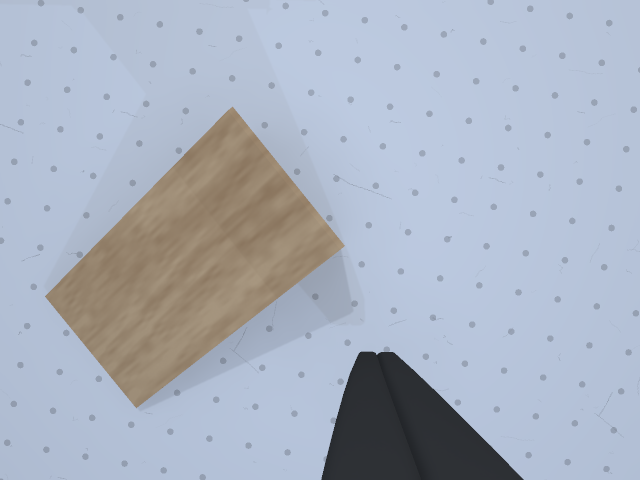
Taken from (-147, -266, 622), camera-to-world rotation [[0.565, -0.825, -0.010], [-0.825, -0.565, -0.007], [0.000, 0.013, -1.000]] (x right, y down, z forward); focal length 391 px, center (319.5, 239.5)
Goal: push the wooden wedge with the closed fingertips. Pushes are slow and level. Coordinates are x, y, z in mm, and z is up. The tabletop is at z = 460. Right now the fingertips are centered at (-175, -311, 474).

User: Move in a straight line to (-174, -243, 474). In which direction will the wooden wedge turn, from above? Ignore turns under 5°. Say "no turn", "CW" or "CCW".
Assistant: no turn
